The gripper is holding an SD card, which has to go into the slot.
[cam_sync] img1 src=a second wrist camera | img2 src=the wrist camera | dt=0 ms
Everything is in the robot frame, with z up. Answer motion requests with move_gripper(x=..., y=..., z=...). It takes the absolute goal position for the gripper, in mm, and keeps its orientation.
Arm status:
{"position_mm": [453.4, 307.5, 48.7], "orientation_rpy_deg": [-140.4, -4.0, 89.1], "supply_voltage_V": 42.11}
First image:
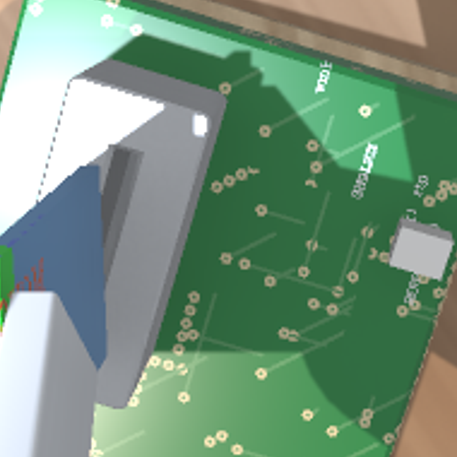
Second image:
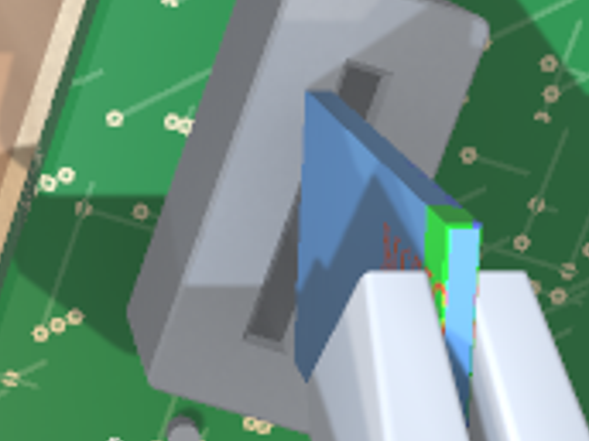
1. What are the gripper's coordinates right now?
[453.4, 307.5, 48.7]

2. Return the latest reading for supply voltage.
42.11 V
